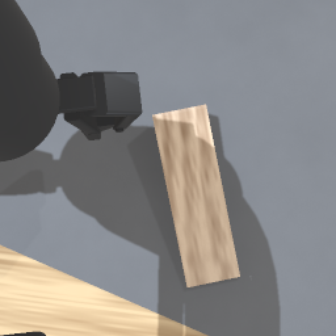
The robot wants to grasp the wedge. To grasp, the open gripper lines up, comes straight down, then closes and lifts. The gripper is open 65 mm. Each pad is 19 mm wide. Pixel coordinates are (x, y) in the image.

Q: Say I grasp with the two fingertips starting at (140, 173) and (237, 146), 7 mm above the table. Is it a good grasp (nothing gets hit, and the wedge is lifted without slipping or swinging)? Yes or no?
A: Yes
